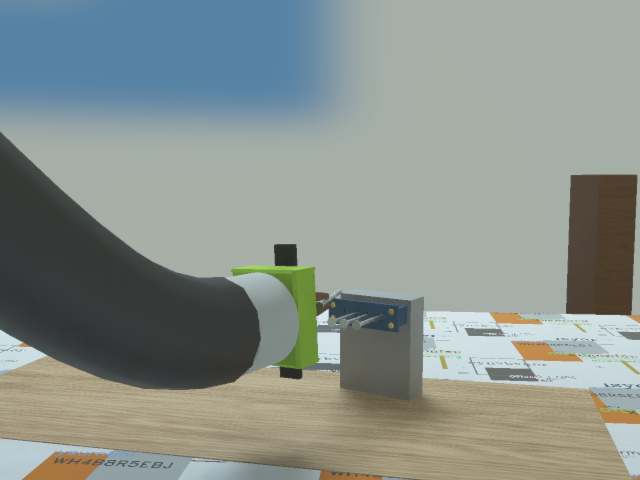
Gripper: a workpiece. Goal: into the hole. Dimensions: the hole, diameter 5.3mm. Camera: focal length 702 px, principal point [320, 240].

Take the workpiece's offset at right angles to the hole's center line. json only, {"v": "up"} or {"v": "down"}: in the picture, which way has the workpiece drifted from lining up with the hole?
{"v": "up"}

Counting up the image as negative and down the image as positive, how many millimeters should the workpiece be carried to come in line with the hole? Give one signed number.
+19.6 mm

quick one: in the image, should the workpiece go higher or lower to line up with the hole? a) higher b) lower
b

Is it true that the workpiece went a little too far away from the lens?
No

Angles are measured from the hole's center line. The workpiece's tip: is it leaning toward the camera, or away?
away

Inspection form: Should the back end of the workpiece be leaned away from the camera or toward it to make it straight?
The back end should be leaned 13.4° away from the camera.

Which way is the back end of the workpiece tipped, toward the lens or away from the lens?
Toward the lens

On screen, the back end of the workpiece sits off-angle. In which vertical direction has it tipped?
Down

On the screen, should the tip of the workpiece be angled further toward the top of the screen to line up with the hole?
No
